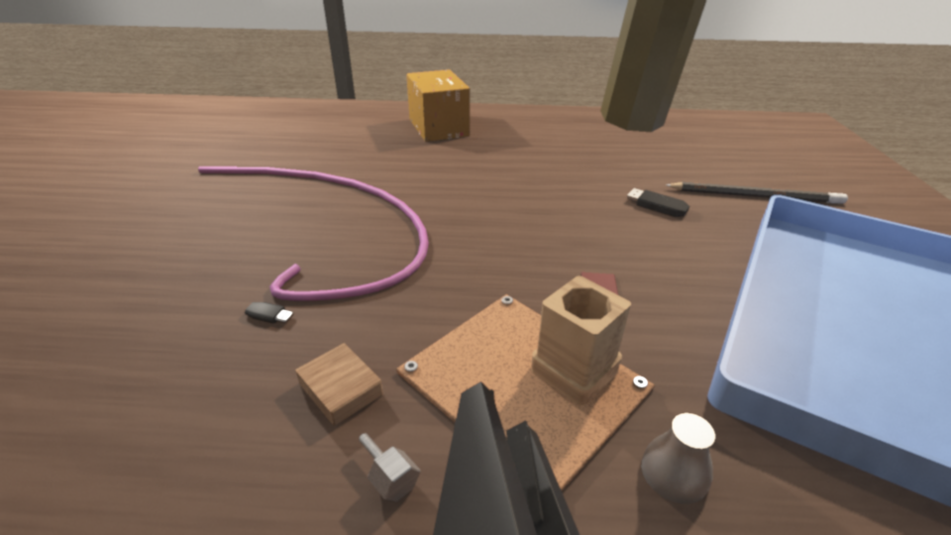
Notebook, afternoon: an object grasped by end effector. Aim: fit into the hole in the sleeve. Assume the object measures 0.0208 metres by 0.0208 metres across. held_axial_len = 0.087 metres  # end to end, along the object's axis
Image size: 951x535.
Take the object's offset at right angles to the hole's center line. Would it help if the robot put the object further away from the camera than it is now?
Yes
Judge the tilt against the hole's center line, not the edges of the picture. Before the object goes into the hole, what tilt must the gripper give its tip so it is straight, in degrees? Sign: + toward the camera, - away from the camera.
+3°
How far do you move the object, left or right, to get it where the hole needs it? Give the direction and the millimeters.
3.5 mm left
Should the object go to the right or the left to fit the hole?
It should go to the left.
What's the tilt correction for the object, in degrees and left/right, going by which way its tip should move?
5° right
